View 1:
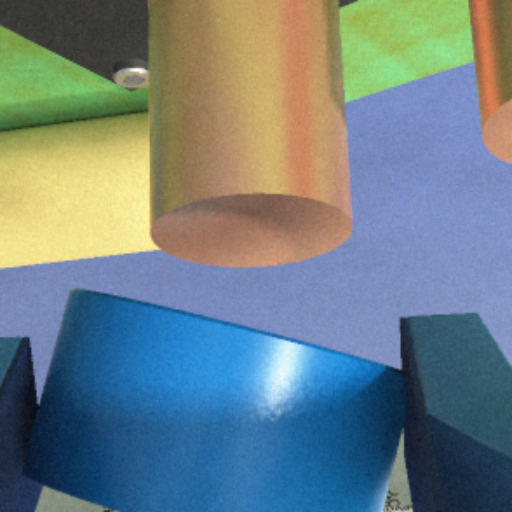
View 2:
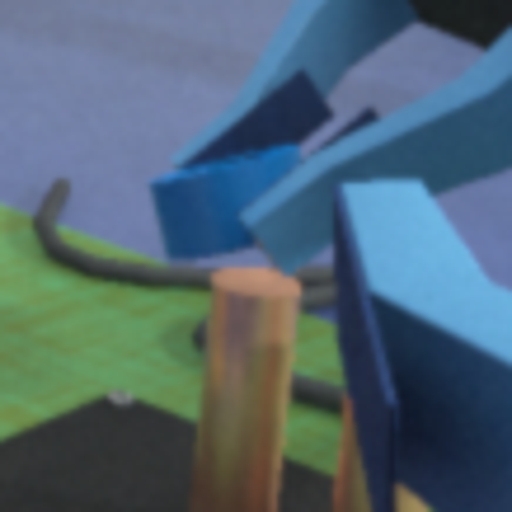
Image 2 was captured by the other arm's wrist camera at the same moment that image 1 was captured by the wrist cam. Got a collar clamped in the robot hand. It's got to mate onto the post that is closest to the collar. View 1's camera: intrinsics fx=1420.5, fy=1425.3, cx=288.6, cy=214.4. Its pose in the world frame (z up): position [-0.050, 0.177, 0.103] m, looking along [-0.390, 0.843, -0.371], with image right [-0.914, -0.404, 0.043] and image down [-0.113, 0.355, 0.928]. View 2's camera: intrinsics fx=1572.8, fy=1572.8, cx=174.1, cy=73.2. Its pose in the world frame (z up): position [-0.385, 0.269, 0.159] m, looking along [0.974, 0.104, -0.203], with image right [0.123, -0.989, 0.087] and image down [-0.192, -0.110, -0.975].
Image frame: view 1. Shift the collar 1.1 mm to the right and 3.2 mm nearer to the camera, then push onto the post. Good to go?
Not yet. Tilt the collar's rear end 16° to the right and 15° nearer to the camera, pivoting on its leading end. Then make that move, and guide it straight on.
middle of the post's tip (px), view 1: (251, 232)
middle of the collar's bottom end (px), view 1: (242, 332)
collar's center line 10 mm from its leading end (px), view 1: (213, 448)
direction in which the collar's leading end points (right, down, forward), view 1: [0.24, -0.96, 0.12]
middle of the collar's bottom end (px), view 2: (242, 241)
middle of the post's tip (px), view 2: (256, 281)
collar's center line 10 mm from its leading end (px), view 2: (230, 191)
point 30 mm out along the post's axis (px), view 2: (271, 132)
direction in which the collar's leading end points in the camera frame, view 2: [0.23, 0.97, 0.00]
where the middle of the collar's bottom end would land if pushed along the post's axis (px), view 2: (238, 279)
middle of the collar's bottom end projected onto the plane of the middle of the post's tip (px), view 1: (240, 246)
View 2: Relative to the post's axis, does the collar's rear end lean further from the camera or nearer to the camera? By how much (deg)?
11° further
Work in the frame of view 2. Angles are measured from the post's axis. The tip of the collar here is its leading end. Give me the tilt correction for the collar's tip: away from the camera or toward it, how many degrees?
Away from the camera, 11°
